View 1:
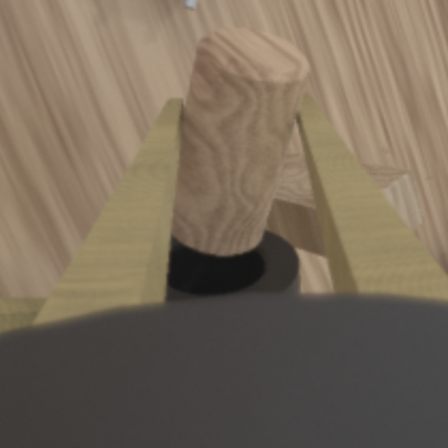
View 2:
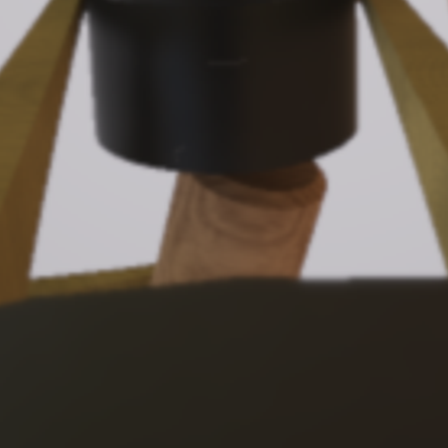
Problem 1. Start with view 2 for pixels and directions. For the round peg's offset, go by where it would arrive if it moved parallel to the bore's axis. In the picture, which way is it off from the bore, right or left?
right
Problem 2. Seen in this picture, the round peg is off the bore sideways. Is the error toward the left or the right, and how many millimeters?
Toward the right, 5 mm
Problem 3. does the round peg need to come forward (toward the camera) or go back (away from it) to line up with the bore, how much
forward, 3 mm
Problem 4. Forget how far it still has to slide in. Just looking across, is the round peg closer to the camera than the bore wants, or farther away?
farther away
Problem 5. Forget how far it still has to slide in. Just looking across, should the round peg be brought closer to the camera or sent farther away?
closer
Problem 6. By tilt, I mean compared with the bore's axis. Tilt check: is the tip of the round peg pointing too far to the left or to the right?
right
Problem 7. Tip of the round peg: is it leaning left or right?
Right.
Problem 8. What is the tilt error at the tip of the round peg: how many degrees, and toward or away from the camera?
9.0° toward the camera
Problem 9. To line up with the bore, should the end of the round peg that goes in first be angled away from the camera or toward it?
away
